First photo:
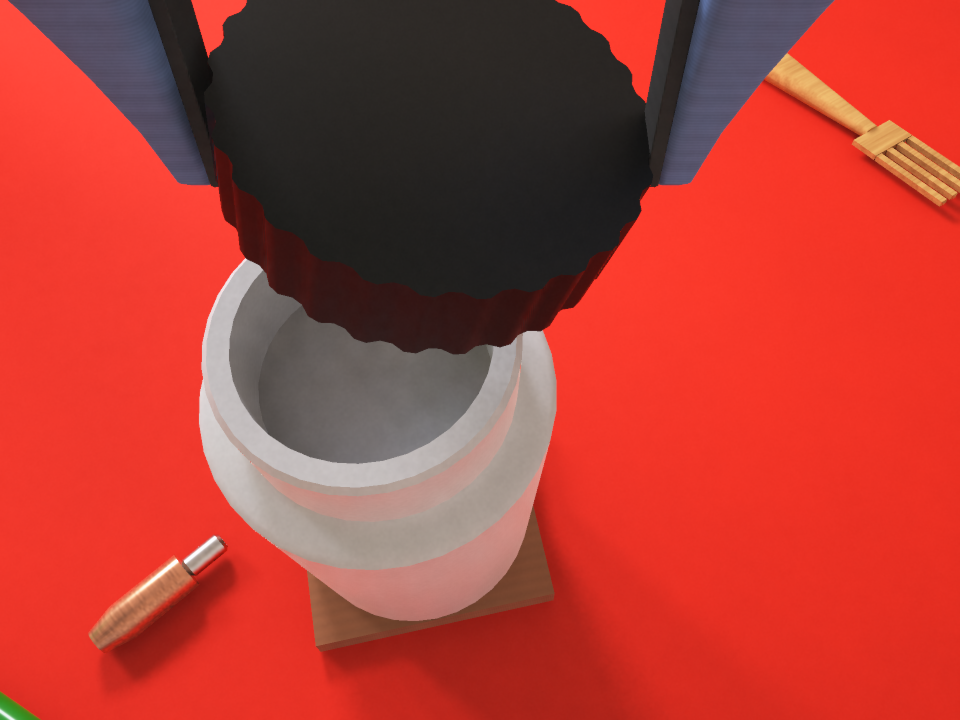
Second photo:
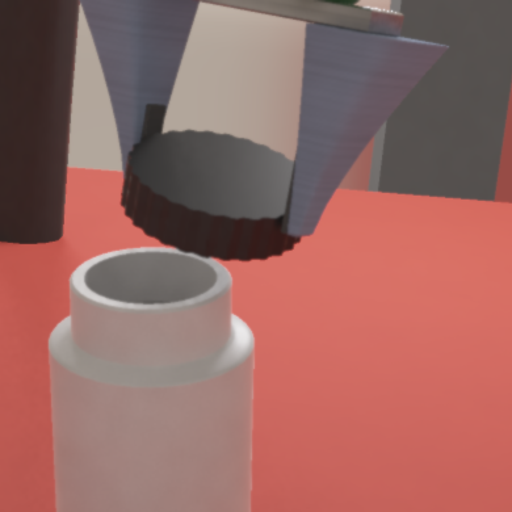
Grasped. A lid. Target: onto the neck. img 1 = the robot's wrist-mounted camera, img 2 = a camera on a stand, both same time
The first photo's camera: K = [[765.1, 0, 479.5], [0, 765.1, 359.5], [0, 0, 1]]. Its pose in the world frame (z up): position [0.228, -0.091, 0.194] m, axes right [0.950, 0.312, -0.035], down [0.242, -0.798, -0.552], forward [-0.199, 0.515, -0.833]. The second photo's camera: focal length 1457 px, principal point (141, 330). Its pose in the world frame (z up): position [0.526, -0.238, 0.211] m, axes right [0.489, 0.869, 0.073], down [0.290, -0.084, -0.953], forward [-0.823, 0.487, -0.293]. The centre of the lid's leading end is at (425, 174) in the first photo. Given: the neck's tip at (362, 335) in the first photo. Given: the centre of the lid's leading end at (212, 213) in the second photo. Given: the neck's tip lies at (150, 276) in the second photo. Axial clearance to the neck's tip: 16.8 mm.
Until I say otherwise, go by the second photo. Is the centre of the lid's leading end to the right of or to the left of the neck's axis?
right

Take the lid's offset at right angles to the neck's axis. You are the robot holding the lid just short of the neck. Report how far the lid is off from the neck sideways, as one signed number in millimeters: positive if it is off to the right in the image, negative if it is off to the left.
+17.0 mm

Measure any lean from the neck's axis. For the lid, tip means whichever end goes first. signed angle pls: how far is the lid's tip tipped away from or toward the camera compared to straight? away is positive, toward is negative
+7°

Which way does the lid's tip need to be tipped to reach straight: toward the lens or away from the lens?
Toward the lens, by 7°.

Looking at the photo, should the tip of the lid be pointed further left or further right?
It should be pointed further right.

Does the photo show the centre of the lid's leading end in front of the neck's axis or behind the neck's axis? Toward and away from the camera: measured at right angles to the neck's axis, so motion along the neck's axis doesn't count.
behind

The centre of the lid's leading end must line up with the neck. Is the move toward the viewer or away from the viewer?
toward
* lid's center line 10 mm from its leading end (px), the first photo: (438, 119)
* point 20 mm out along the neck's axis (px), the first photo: (337, 260)
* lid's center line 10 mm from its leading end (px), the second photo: (219, 181)
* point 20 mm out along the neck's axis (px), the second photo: (149, 209)
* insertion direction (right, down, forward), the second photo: [0.01, 0.90, 0.43]
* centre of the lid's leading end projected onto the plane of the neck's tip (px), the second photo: (211, 269)
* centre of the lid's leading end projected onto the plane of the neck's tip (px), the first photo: (433, 245)

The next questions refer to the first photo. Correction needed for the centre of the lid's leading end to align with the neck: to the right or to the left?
left

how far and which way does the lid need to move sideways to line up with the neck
12.5 mm left
